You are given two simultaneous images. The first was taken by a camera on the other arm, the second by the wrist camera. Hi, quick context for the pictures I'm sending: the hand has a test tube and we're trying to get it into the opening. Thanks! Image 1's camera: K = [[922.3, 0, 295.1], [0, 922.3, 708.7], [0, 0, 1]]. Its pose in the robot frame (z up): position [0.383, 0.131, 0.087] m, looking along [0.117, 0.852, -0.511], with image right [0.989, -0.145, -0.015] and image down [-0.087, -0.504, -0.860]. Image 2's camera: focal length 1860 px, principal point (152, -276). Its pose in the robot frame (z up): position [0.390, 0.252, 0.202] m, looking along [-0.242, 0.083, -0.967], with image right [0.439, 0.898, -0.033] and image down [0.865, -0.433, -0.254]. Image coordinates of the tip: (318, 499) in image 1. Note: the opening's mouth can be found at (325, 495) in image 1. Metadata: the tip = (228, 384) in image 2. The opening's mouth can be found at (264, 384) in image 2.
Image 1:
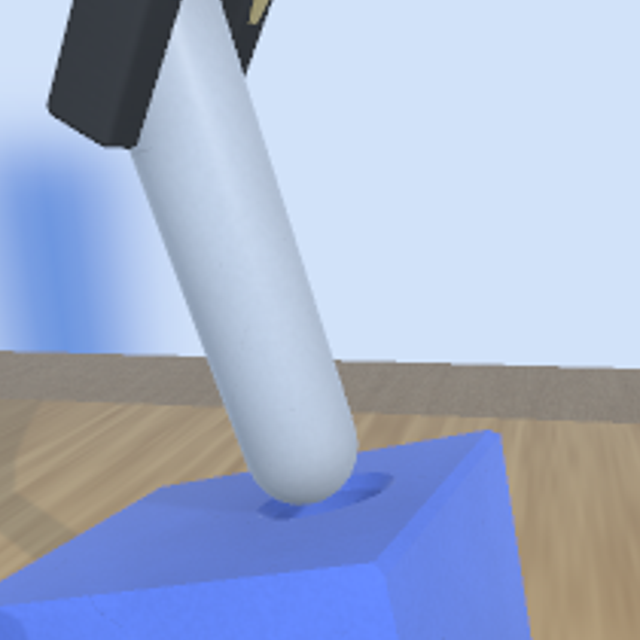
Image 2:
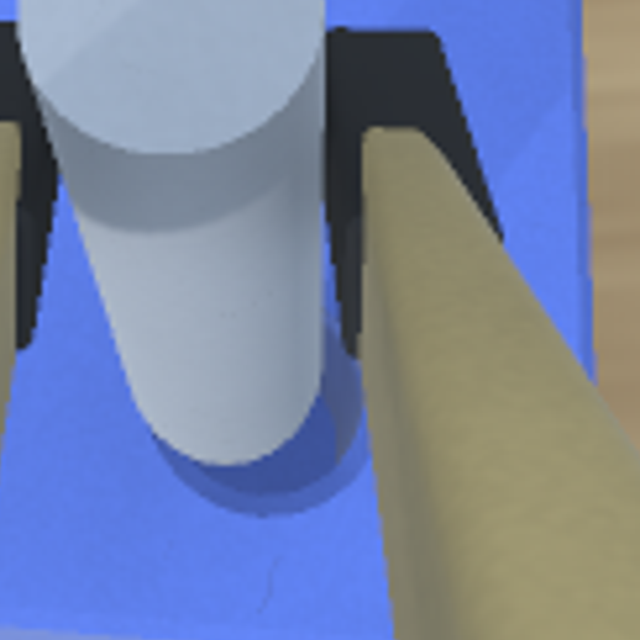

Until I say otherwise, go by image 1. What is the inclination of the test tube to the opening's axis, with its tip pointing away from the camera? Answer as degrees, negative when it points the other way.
2

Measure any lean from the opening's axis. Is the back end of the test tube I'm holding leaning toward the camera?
Yes.

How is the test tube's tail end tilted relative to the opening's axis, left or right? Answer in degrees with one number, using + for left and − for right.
5

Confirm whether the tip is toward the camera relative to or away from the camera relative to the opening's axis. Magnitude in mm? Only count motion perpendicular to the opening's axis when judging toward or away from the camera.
3 mm toward

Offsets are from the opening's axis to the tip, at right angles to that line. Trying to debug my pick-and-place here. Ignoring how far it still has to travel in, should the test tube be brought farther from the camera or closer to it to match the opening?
Farther

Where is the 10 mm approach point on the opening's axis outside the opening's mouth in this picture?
(307, 419)

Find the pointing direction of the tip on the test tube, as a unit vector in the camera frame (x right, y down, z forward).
[0.33, 0.84, 0.43]

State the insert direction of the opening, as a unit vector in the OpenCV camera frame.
[0.24, 0.88, 0.41]

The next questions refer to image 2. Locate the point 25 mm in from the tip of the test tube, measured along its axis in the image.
(213, 285)

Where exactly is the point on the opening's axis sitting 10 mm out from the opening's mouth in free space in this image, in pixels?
(269, 359)

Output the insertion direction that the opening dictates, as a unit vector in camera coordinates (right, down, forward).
[0.01, 0.48, 0.88]

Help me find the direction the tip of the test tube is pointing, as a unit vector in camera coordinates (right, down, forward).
[0.07, 0.55, 0.83]

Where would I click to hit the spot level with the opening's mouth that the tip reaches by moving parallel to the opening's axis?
(228, 384)

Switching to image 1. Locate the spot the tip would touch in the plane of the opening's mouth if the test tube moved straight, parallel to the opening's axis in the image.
(319, 501)
